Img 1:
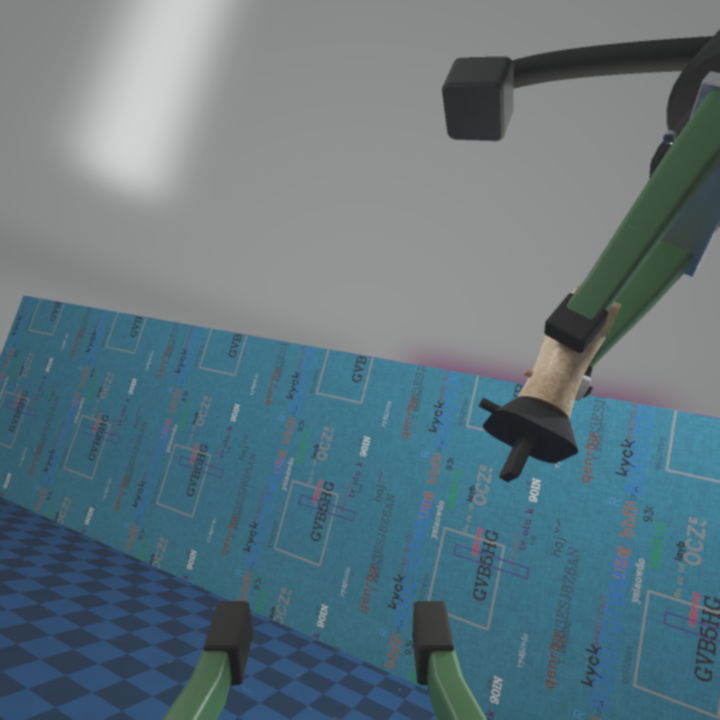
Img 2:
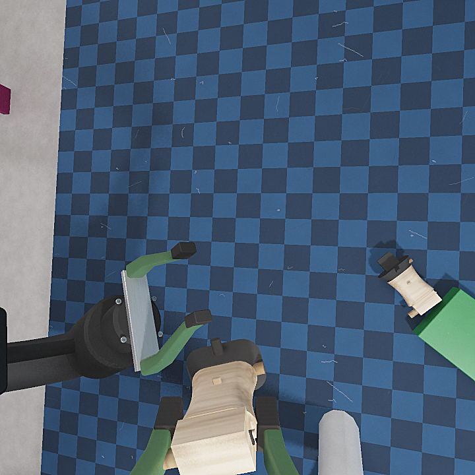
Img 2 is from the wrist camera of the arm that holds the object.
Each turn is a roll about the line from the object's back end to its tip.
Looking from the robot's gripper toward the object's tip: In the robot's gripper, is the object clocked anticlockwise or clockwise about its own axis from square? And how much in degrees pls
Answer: Anticlockwise, 15°
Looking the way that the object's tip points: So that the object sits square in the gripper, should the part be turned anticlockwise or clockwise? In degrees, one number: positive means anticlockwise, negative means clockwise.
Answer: -15
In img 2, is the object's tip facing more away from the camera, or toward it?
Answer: Away
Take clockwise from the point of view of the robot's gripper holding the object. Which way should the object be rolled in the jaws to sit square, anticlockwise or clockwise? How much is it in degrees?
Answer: Clockwise, 15°
